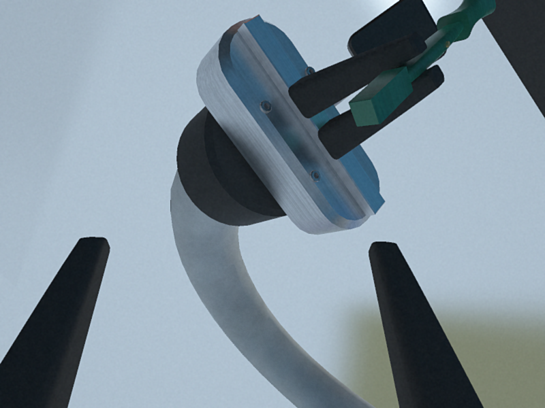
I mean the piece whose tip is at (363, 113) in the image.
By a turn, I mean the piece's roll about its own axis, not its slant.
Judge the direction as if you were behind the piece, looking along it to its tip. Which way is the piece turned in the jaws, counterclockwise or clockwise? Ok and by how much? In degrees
counterclockwise, 16°
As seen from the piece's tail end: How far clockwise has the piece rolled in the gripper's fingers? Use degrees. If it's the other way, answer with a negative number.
-16
